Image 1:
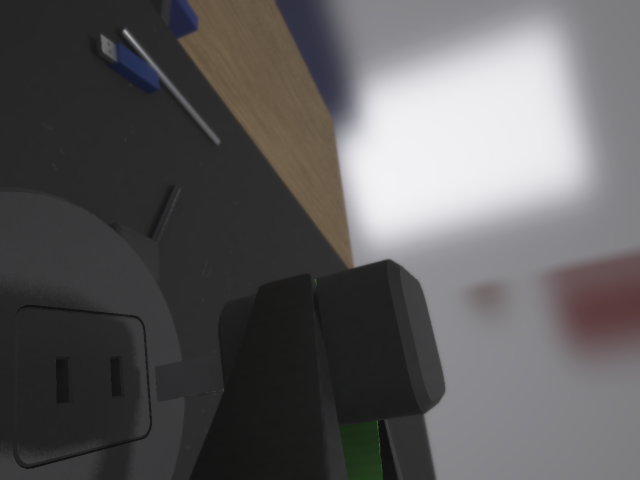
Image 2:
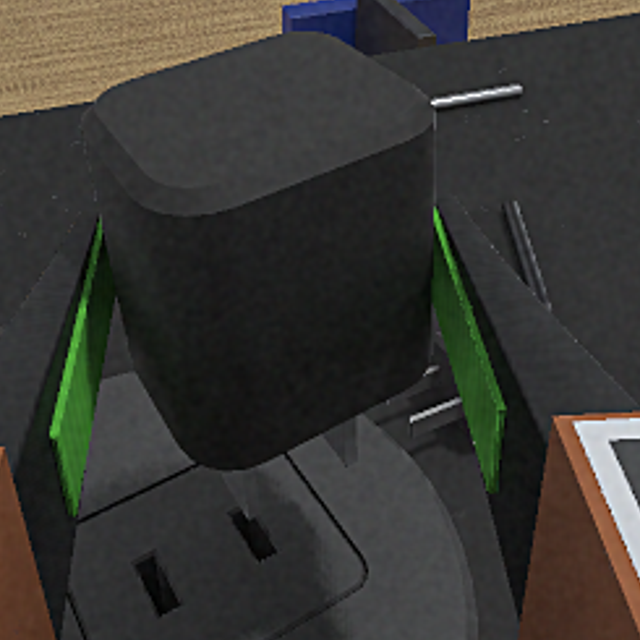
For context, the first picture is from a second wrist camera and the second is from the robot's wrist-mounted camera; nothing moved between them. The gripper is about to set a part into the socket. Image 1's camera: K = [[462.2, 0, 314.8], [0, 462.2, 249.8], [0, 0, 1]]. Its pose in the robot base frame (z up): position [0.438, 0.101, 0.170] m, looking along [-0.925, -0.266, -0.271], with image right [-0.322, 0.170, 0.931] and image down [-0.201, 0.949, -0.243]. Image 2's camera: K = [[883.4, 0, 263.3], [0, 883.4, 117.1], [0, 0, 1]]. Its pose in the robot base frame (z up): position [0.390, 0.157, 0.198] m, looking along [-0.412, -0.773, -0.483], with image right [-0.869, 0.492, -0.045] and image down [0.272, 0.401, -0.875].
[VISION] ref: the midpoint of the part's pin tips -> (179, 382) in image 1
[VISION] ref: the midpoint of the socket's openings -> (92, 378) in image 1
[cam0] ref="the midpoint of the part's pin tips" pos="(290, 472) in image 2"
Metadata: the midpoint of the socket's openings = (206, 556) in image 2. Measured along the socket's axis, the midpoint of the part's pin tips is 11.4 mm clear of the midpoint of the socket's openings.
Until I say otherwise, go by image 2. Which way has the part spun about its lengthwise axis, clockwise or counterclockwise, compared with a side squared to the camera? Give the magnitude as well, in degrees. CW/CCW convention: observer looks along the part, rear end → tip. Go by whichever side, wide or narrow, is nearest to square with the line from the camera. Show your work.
Across its tip, its midline runs from (235, 501) to (342, 444)
Square to the camera, that would run from (228, 478) to (352, 465)
So it's rolled about 25° counterclockwise
Answer: 25 deg counterclockwise
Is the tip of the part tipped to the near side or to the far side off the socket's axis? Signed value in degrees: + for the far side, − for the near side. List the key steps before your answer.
If it were straight, the part would be seen about 39° from end-on
It's seen about 38° from end-on
Its rear end leans 39 - 38 = 1° to the near side, so its tip points to the far side
Answer: 1
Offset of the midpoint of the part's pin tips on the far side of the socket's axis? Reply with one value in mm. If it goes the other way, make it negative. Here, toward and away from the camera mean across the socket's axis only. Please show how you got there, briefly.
Image 2: tip at (290, 472), socket at (206, 556)
Image 1: tip at (179, 382), socket at (92, 378)
Let g be the gap along the axis, d the offset away from image 2's camera, and s the offset to the right in image 2
s ≈ 10.6 mm
In image 2 it looks 7.0 mm out along the axis: 0.58 g + 0.82 d - 0.06 s = 7.0
In image 1 it looks 4.2 mm across the axis (down is positive): -0.86 d + 0.5 s = 4.2
Solving: g = 11.4 mm, d = 1.3 mm
Answer: 1.3
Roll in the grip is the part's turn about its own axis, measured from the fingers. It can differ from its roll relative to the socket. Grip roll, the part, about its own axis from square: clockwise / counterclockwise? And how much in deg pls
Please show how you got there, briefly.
Across its tip, its midline runs from (235, 501) to (342, 444)
Square in the fingers, that would run from (228, 477) to (352, 467)
So it's rolled about 27° counterclockwise
Answer: 27 deg counterclockwise
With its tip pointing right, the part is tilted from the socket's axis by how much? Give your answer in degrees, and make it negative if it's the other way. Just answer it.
2
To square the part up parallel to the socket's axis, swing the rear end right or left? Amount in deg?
2 deg right
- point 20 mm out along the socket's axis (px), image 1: (184, 359)
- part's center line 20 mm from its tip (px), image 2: (277, 343)
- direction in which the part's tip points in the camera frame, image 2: [0.08, 0.86, 0.50]
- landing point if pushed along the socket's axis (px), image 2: (293, 536)
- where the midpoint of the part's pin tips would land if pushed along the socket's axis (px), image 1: (131, 391)
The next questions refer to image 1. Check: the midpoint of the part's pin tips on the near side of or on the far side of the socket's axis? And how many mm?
9.9 mm to the far side
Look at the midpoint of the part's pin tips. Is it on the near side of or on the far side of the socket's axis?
far side
